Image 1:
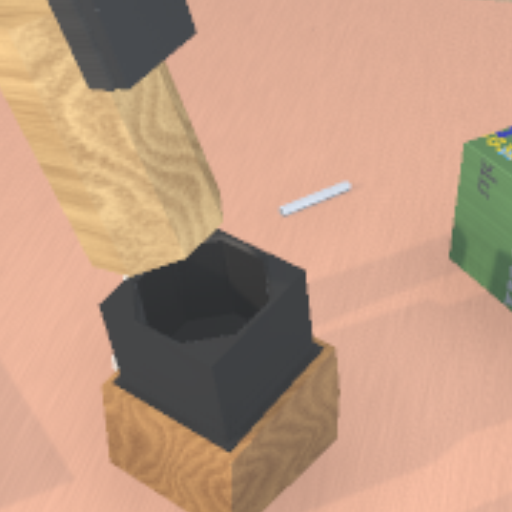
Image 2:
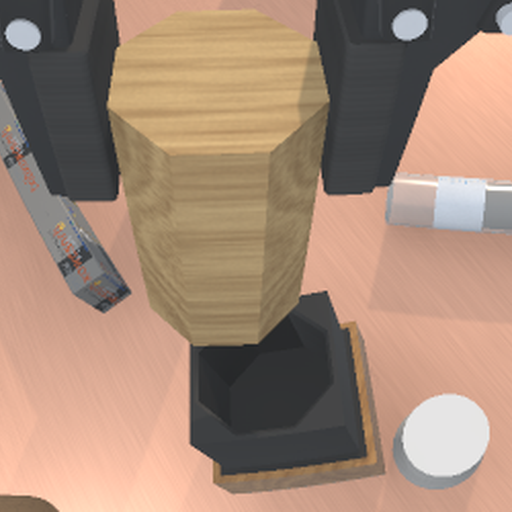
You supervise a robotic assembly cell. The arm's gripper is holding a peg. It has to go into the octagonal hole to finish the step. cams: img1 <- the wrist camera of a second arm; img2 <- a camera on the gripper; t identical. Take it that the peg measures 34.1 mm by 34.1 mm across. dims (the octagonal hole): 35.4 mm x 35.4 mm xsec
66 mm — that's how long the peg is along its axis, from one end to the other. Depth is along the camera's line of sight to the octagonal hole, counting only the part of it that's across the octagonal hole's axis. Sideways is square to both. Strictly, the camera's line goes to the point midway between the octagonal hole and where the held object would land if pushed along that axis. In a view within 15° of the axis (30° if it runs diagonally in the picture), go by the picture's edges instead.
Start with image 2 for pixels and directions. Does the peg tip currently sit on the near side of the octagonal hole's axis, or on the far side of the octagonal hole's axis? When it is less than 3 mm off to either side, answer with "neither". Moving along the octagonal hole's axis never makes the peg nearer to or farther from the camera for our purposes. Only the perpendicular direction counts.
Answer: far side

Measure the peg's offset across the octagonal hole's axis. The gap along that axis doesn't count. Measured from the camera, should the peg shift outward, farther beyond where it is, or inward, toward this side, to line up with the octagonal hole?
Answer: Inward

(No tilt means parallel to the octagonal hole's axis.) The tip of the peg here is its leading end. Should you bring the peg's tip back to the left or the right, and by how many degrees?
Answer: The right, 14°

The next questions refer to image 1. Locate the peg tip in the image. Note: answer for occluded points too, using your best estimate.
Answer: [156, 228]

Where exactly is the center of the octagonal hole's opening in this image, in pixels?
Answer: [201, 287]

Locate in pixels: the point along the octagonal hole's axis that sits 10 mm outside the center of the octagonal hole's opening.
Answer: [196, 261]

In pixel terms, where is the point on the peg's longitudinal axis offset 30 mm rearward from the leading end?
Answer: [109, 127]

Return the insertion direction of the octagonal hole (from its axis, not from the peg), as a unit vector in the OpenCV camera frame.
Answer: [0.15, 0.67, 0.73]

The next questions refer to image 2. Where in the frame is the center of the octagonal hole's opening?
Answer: [261, 367]

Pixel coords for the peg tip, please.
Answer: [223, 280]

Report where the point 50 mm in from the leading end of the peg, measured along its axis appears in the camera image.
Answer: [219, 140]

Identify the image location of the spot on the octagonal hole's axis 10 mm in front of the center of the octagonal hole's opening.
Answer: [251, 354]

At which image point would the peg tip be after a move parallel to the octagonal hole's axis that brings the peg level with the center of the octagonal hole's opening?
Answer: [256, 332]

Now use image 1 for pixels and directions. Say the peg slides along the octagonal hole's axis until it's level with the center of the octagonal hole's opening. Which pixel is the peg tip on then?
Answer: [176, 313]

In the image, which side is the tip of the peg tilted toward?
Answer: Right
